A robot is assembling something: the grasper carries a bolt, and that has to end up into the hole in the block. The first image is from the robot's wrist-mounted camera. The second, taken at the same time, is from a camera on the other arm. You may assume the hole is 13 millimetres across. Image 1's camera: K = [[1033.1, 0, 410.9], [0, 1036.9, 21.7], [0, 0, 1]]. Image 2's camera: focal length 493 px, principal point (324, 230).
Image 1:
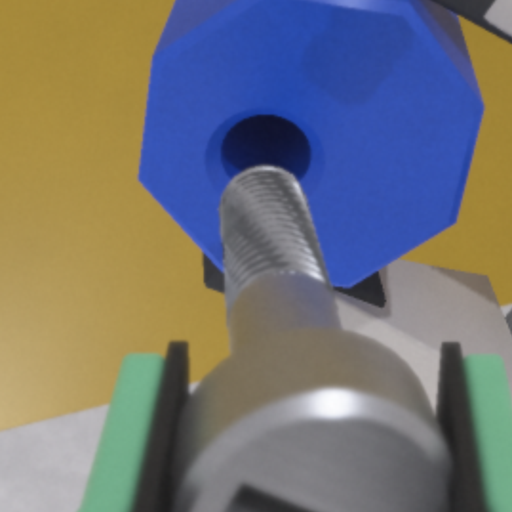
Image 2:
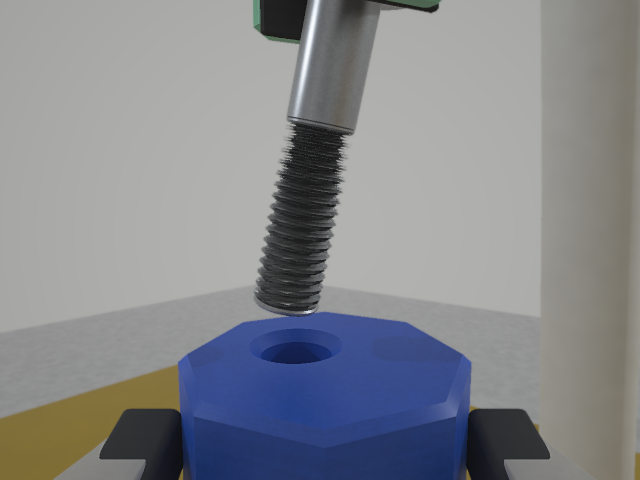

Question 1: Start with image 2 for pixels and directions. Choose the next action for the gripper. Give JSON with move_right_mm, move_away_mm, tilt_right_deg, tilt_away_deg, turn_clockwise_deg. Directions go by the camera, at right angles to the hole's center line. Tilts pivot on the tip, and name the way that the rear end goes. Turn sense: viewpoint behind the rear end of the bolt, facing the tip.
{"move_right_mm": 1.9, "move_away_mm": 1.2, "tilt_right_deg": -11, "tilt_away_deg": 3, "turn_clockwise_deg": 0}
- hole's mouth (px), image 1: (265, 161)
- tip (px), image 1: (262, 204)
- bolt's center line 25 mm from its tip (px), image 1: (278, 292)
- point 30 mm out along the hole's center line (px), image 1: (248, 290)
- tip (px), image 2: (285, 304)
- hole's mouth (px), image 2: (296, 344)
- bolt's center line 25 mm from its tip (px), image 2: (312, 164)
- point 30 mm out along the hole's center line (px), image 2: (294, 178)
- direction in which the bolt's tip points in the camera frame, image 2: [-0.20, 0.96, 0.18]
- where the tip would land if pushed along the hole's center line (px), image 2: (285, 347)
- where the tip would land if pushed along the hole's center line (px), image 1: (266, 175)
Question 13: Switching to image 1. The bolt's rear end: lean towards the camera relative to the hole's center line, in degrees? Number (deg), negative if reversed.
10
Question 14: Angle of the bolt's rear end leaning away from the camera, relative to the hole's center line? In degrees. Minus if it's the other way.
-10
